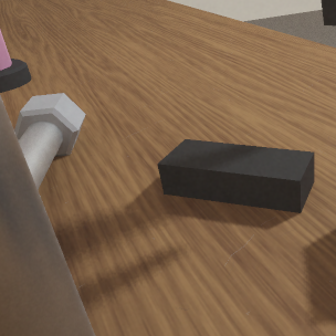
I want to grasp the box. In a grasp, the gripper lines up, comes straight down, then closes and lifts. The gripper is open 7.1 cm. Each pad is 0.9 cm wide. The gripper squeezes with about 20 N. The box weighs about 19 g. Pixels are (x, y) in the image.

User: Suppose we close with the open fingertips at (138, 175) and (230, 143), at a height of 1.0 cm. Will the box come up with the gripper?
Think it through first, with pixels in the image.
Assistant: Way in: clear.
The fingers overlap it by 1.3 cm from their tips.
They meet a corner or a slope.
That's too steep for friction to hold.
Answer: No.
